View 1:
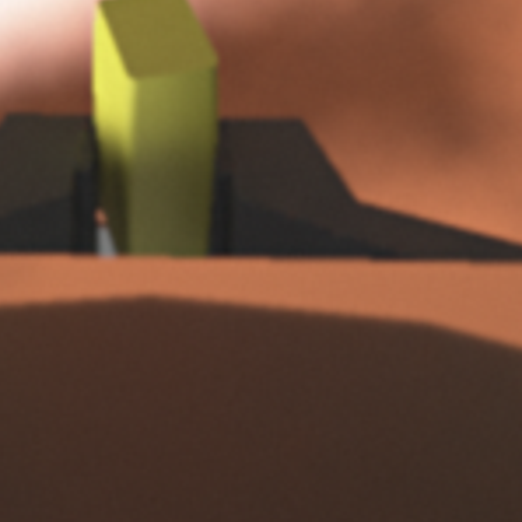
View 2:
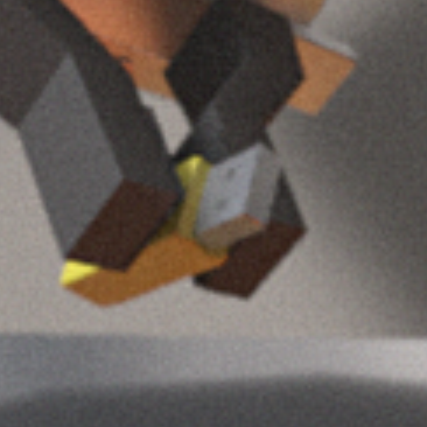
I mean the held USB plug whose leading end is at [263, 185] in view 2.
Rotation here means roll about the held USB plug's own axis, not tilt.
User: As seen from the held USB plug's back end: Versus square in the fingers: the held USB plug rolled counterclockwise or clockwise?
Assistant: counterclockwise
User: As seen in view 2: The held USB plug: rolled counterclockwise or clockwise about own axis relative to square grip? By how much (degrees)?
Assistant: clockwise, 16.6°
